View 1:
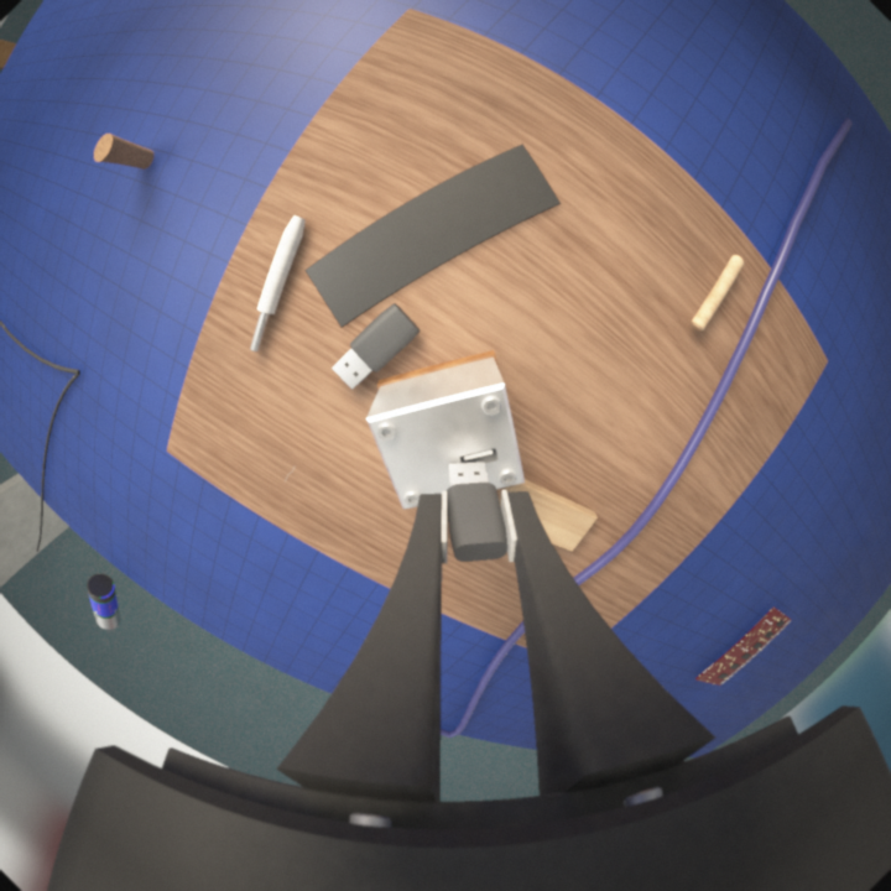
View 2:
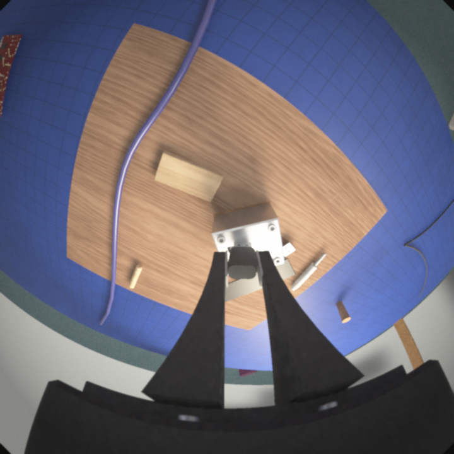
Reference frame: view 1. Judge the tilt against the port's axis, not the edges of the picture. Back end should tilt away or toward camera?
toward

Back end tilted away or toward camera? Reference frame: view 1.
away

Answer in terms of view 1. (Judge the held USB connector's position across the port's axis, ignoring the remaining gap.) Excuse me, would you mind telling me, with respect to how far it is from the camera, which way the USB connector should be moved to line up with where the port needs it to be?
Nearer the camera

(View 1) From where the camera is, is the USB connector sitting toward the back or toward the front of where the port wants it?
back

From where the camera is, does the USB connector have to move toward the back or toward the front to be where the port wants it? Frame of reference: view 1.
front

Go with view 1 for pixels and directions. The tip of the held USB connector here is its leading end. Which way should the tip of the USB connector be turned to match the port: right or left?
Right

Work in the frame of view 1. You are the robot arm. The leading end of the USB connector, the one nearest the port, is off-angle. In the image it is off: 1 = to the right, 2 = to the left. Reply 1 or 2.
2

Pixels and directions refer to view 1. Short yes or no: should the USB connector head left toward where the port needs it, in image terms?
No

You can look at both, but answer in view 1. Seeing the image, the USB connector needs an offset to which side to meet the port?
The right

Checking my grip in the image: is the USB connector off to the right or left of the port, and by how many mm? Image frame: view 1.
Left, 4.6 mm

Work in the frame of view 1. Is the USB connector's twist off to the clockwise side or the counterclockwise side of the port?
clockwise
